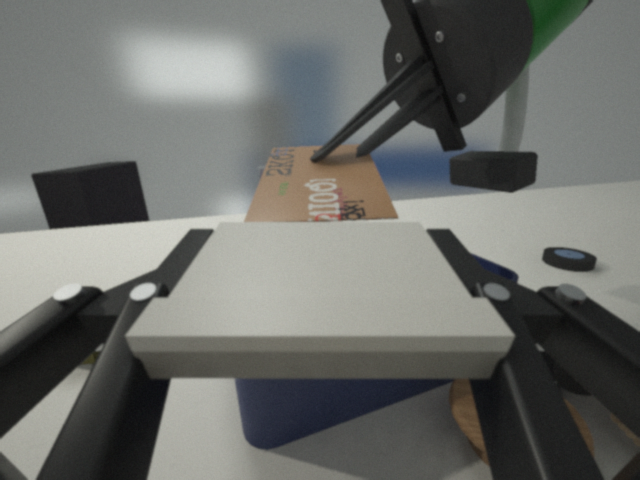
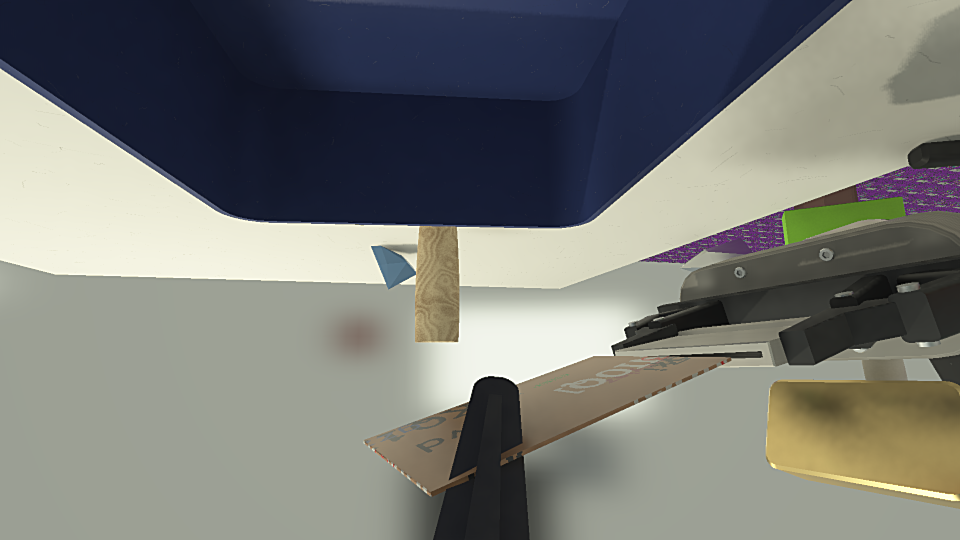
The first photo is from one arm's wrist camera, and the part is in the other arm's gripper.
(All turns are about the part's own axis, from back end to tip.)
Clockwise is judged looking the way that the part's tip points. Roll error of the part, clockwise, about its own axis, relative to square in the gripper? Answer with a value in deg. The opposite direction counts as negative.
-30.1
